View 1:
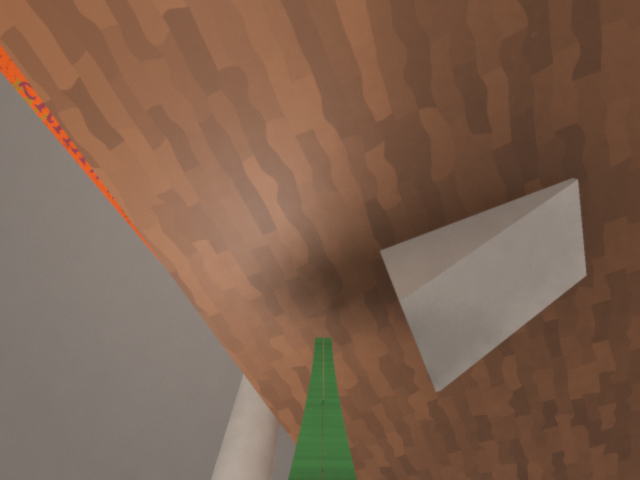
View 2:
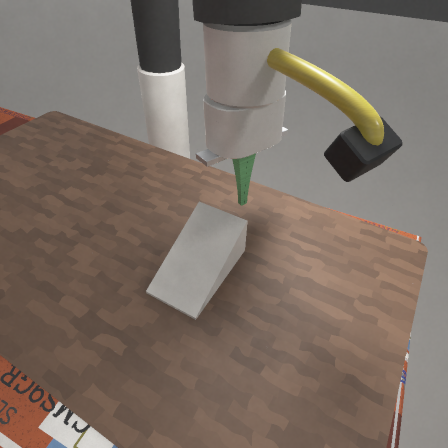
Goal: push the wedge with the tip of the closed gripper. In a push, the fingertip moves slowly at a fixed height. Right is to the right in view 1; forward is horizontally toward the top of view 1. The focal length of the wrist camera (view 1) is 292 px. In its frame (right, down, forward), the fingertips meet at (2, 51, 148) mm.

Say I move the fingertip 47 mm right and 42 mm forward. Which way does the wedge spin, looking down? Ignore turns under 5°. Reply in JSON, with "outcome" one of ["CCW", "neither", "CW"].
{"outcome": "CW"}

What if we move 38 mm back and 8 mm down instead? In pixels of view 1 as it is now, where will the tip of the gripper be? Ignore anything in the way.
(323, 380)

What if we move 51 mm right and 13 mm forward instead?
(428, 320)

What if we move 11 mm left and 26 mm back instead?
(303, 376)
